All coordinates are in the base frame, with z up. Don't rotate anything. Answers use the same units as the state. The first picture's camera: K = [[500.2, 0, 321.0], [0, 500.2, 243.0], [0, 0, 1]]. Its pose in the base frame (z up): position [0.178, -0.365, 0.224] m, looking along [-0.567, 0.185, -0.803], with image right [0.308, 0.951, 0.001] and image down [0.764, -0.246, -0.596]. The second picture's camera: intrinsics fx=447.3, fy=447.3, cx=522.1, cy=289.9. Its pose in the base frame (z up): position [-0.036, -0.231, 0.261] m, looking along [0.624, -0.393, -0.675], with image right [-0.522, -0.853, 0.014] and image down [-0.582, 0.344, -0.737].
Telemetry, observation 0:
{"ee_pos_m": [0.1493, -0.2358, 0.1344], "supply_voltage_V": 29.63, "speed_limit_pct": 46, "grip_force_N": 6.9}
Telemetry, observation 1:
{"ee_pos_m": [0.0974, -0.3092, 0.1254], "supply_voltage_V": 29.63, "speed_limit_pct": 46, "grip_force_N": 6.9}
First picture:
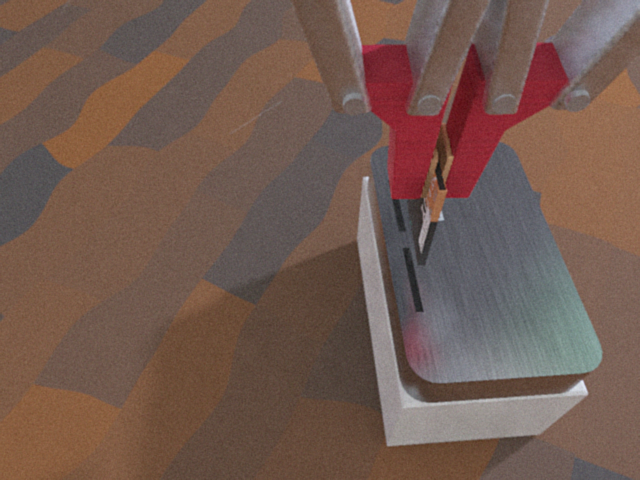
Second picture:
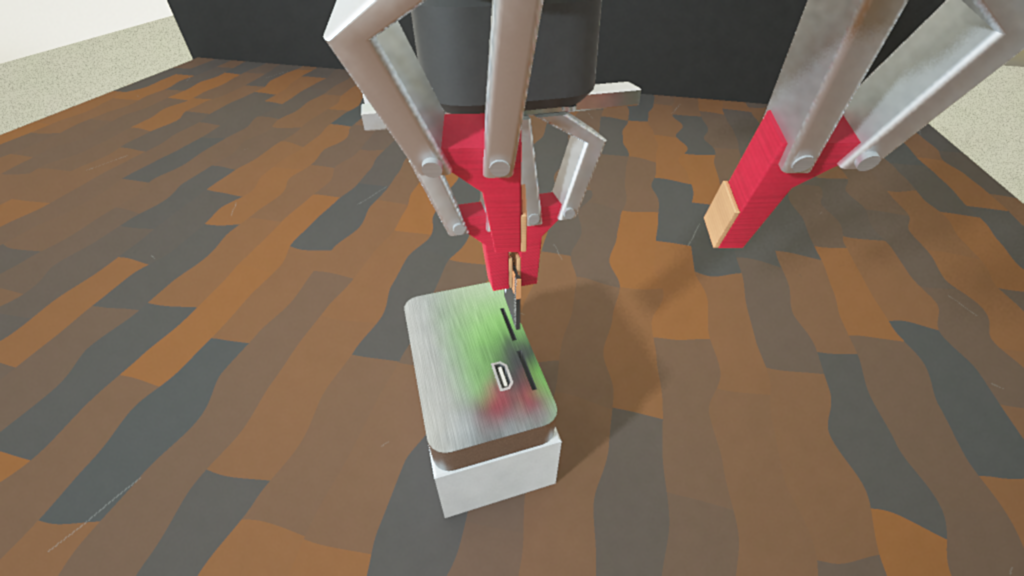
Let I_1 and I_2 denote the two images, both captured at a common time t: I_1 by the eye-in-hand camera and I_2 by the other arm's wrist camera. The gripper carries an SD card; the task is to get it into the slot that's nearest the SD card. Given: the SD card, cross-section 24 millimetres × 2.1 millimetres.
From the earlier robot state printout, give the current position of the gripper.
[0.0974, -0.3092, 0.1254]

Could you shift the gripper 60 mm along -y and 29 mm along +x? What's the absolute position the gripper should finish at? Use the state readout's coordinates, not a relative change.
[0.1264, -0.3692, 0.1254]

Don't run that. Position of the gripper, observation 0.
[0.1493, -0.2358, 0.1344]
